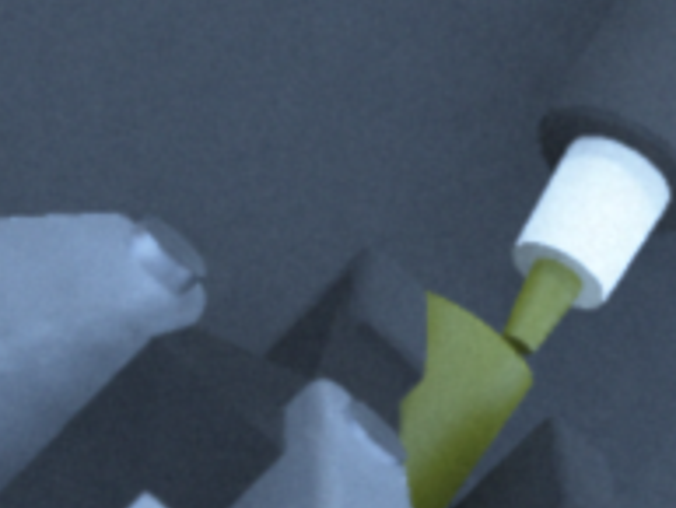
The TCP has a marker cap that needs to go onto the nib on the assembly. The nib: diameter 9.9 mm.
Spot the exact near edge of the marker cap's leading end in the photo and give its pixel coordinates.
(476, 317)
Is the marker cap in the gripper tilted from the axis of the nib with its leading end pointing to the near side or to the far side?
Near side
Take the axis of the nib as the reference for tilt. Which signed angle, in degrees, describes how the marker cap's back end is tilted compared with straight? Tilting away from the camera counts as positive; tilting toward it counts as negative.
+8°
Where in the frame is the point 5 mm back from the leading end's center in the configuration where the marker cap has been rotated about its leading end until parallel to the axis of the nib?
(437, 384)
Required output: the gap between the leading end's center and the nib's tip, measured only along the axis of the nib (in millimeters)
2 mm
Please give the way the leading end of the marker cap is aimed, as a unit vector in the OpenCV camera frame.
[0.56, -0.77, 0.31]
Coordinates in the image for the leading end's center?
(466, 336)
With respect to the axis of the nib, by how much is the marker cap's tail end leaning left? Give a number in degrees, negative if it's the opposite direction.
3
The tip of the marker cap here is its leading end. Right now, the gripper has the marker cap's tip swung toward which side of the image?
Right
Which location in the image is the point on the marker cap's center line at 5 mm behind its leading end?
(432, 385)
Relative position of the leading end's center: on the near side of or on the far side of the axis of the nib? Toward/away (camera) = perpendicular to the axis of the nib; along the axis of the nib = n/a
Near side
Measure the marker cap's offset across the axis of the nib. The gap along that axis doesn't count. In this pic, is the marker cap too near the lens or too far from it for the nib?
Too near
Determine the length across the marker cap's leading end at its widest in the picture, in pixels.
159 px
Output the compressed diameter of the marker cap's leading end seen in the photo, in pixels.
41 px
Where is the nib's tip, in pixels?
(516, 345)
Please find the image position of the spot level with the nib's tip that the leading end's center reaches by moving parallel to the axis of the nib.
(479, 315)
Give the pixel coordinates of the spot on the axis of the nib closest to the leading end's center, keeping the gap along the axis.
(503, 366)
